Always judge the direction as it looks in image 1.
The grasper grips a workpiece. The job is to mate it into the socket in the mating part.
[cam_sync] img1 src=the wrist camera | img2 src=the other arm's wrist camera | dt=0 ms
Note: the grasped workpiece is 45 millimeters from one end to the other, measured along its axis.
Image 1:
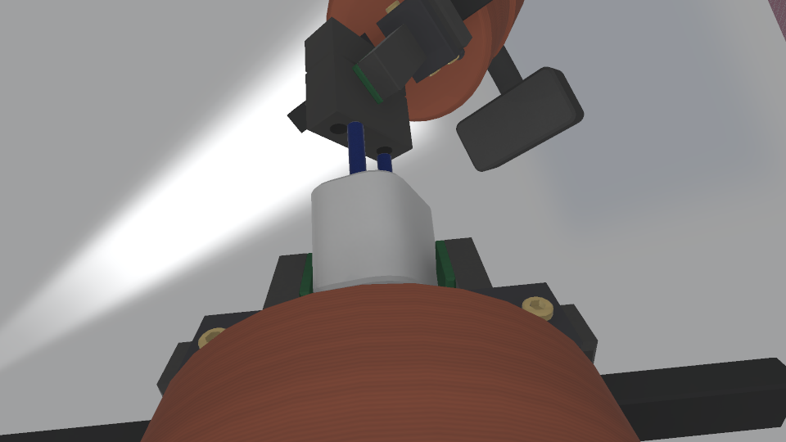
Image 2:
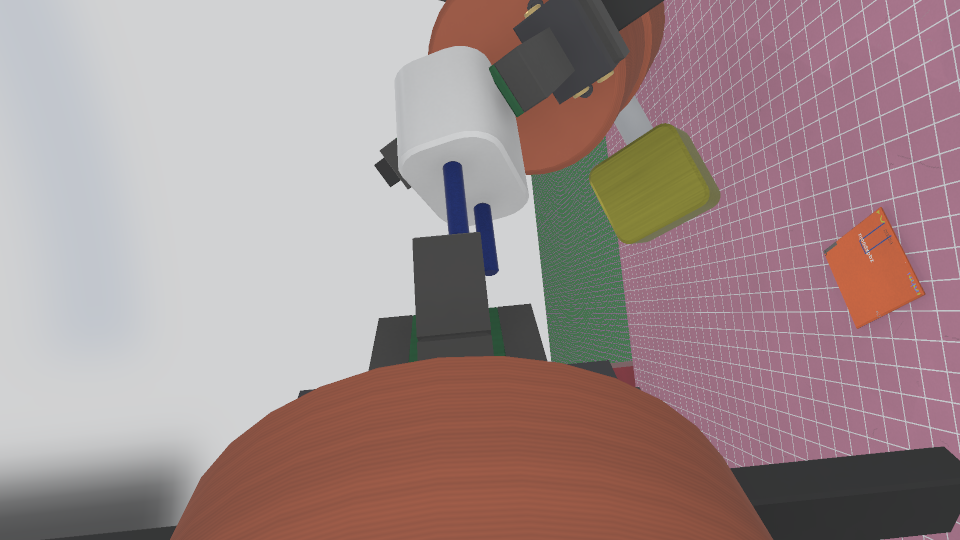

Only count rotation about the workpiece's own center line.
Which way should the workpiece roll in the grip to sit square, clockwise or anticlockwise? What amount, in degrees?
21.4° clockwise
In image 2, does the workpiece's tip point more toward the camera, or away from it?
toward
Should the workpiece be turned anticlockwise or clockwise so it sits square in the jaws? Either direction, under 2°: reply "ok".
clockwise
